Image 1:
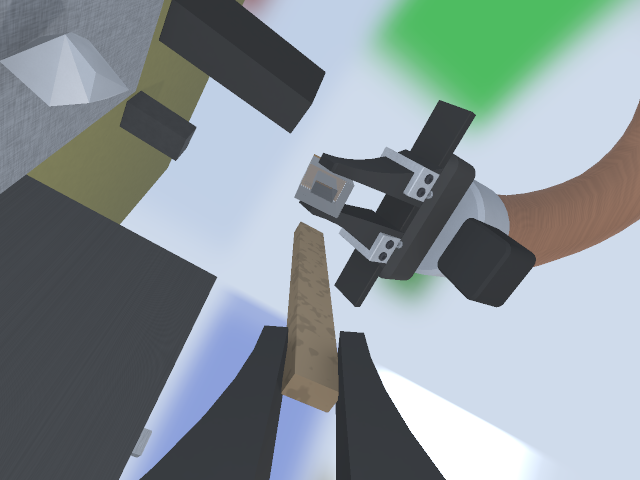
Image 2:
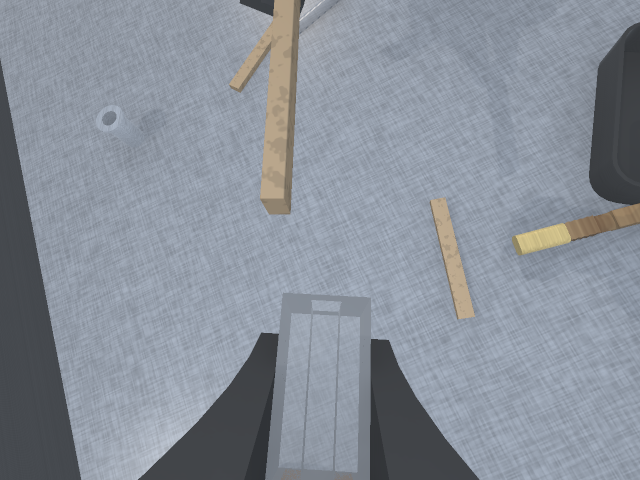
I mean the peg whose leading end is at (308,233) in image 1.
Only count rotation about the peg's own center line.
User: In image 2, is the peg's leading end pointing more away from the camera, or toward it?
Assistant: Toward
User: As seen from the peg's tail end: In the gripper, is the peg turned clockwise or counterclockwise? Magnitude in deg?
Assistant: 26 deg clockwise
